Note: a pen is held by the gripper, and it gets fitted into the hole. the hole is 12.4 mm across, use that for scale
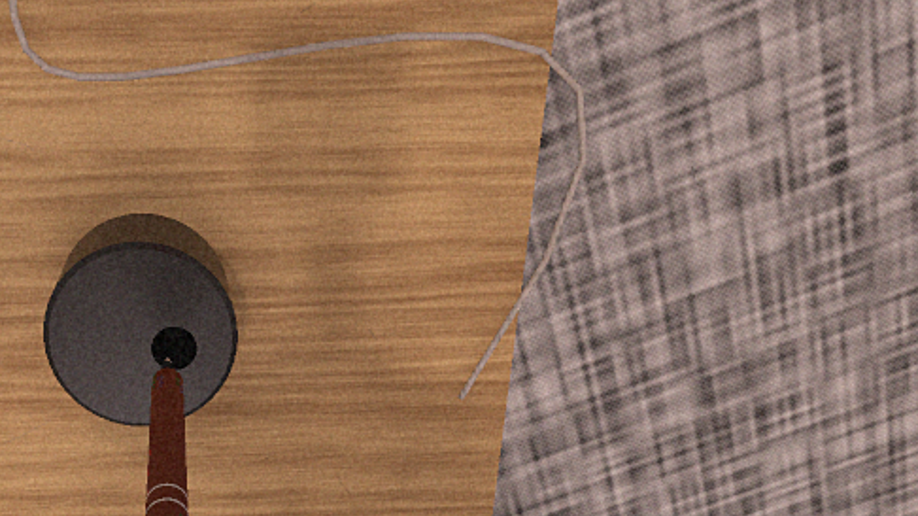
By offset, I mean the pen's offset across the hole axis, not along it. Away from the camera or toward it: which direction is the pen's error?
Toward the camera.

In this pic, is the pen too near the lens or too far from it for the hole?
Too near

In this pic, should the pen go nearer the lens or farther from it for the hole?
Farther

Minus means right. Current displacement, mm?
1.7 mm

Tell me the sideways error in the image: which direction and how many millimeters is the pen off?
Left, 1.7 mm

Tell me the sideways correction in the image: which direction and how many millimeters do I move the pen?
Right, 1.7 mm
